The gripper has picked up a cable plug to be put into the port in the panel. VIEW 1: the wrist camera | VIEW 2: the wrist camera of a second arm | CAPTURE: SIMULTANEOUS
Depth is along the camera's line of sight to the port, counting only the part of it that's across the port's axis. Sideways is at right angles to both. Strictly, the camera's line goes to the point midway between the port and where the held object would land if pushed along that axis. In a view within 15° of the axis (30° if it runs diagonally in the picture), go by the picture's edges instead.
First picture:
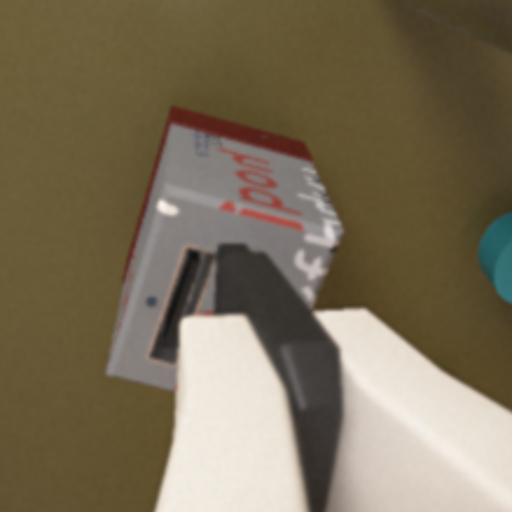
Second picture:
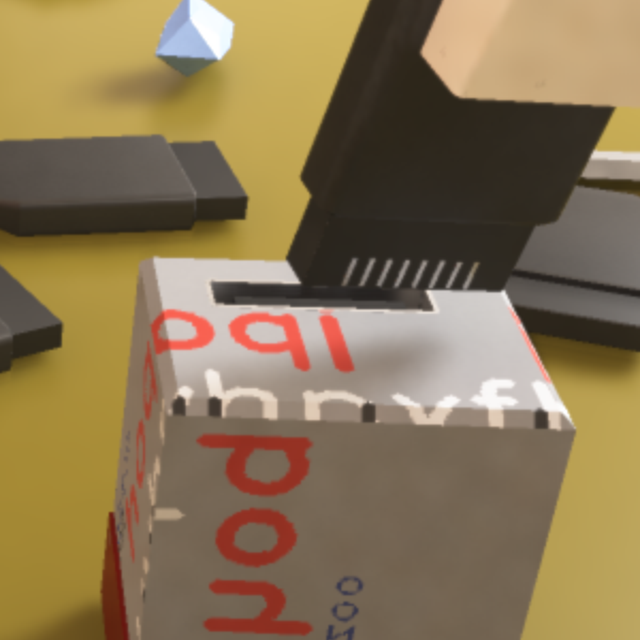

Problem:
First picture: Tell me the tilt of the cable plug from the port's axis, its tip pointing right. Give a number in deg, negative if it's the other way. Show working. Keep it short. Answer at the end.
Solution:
Tip at (227, 309)
30 mm back along its center line: (270, 398)
If it were straight, that would be at (233, 425)
The difference has a component of 36.1 px right
At about 7.69 px/mm, that's 36.1 / 7.69 = 4.7 mm
Its rear end leans asin(4.7 / 30) = 9° that way, so its tip points left
So: -9
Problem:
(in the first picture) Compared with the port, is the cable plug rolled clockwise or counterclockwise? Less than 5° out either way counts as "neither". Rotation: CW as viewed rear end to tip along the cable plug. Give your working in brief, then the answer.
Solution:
Across its tip, its midline runs from (213, 310) to (241, 309)
Matched to the port, that would run from (213, 307) to (240, 312)
So it's rolled about 14° counterclockwise
So: counterclockwise
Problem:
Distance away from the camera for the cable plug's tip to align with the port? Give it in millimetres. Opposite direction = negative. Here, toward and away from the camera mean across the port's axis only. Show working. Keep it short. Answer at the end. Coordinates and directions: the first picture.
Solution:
The first picture: tip at (227, 309), port at (180, 308)
The second picture: tip at (393, 276), port at (320, 296)
Let g be the gap along the axis, d the offset away from the first picture's camera, and s the offset to the right in the first picture
s ≈ 7.9 mm
In the first picture it looks 0.0 mm out along the axis: 0.51 g + 0.86 d - 0.05 s = 0.0
In the second picture it looks 3.2 mm out along the axis: 0.87 g - 0.26 d - 0.41 s = 3.2
Solving: g = 6.4 mm, d = -3.3 mm
So: 3.3
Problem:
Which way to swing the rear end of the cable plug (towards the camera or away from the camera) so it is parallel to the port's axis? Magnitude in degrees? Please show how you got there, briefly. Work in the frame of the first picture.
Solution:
Tip at (227, 309)
30 mm back along its center line: (270, 398)
If it were straight, that would be at (233, 425)
The difference has a component of 22.8 px towards the camera
At about 5.92 px/mm, that's 22.8 / 5.92 = 3.9 mm
Its rear end leans asin(3.9 / 30) = 7° that way, so its tip points away from the camera
So: away, 7°
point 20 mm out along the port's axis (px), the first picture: (177, 374)
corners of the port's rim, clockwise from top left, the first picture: (186, 246), (215, 254), (175, 364), (148, 357)
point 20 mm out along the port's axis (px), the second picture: (347, 134)
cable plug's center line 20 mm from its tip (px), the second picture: (465, 118)
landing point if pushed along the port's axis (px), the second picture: (383, 328)
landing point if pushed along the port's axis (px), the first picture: (225, 291)
